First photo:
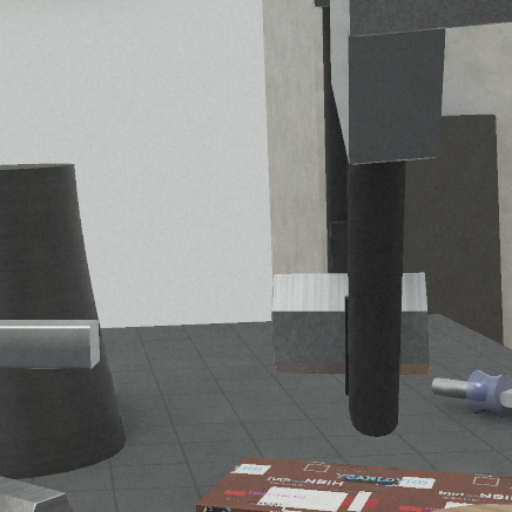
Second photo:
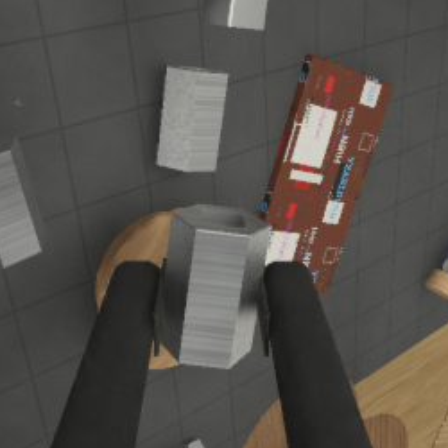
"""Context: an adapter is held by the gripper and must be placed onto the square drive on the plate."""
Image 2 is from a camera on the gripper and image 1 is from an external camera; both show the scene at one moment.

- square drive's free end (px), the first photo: (94, 343)
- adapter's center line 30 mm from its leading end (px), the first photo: (420, 324)
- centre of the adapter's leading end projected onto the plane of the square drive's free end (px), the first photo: (93, 324)

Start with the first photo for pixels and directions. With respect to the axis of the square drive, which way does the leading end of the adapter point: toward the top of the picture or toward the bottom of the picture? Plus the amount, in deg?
0°
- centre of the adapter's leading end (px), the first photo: (275, 323)
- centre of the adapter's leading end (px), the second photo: (221, 218)
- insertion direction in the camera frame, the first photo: [-0.97, 0.04, 0.23]
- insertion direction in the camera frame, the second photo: [0.11, -0.94, -0.31]
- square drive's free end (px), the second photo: (232, 26)

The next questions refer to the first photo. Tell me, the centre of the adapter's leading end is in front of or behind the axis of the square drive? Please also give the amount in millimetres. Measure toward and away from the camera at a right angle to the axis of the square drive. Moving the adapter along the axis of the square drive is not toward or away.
in front, 1 mm

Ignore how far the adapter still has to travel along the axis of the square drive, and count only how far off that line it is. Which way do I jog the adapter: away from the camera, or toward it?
away
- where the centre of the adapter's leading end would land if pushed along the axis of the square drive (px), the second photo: (245, 28)
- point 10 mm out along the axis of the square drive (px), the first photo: (138, 343)
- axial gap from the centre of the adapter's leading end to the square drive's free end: 40 mm

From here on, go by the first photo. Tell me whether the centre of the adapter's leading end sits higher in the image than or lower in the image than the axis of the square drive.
higher

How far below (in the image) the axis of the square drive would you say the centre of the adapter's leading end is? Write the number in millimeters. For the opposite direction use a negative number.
-4
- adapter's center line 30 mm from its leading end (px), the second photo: (204, 340)
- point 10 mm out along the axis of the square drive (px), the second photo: (226, 76)

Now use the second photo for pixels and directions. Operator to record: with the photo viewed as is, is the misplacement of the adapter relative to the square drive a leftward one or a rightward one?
Rightward

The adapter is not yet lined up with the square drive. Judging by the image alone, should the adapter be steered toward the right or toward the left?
Toward the left
